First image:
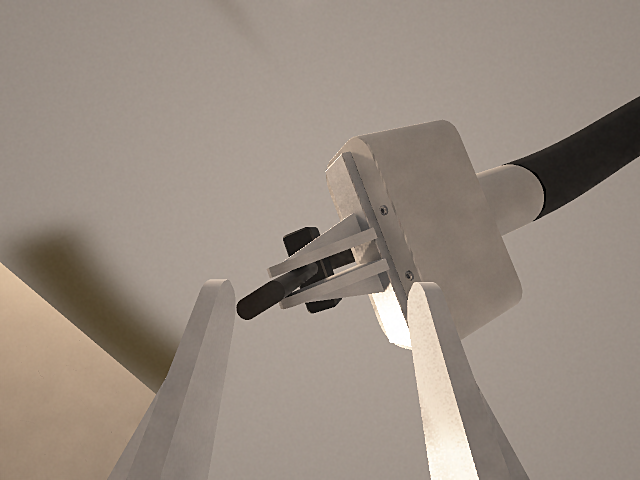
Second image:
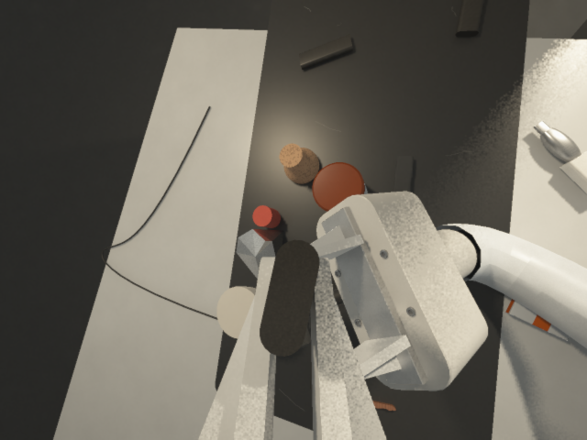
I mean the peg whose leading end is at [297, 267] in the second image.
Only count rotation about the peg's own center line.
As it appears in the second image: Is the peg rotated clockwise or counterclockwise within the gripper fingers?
Clockwise
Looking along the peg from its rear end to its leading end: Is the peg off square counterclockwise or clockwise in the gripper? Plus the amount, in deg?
Clockwise, 12 degrees
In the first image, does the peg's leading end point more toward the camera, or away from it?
Toward
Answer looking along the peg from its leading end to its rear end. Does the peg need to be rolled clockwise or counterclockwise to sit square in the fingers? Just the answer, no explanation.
Clockwise
